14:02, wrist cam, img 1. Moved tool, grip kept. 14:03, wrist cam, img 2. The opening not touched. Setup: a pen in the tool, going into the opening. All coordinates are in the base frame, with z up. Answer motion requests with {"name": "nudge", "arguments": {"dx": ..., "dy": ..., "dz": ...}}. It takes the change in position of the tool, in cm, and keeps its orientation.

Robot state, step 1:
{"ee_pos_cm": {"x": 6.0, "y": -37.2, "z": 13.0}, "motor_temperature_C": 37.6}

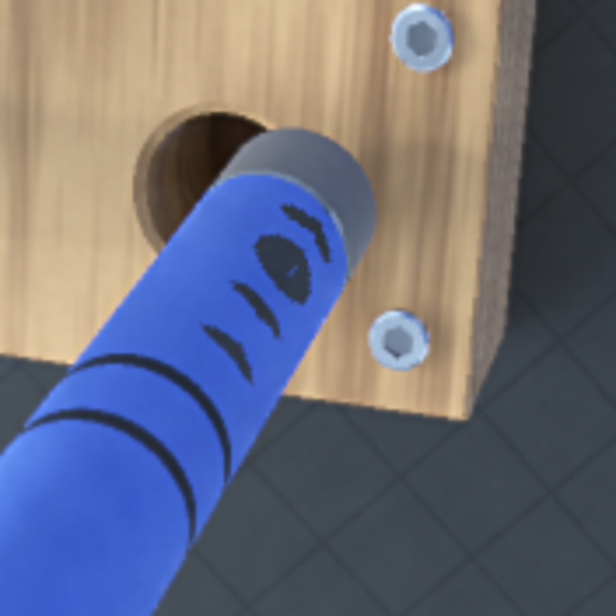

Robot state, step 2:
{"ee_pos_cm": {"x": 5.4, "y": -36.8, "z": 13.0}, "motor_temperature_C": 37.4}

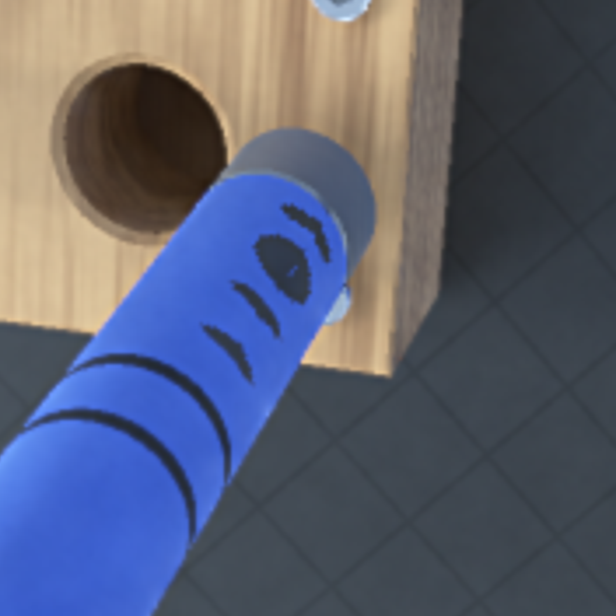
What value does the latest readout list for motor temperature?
37.4 C

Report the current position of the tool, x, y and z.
{"x": 5.4, "y": -36.8, "z": 13.0}

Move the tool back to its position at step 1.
{"name": "nudge", "arguments": {"dx": 0.6, "dy": -0.4, "dz": 0.0}}
